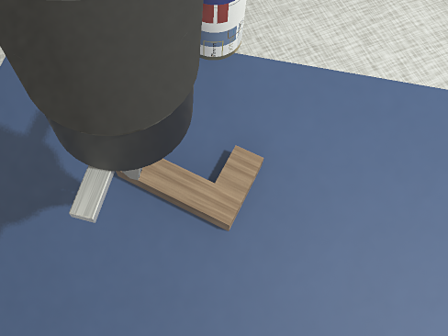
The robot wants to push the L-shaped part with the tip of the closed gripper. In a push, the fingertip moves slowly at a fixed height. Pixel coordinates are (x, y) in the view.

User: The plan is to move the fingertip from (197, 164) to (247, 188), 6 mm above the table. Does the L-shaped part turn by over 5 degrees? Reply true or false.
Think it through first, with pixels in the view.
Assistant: In the view, it goes mostly right.
The center of mass is at (195, 182).
The push's line passes above the center of mass.
Pushing right, above the center of mass, turns it clockwise.
Answer: true
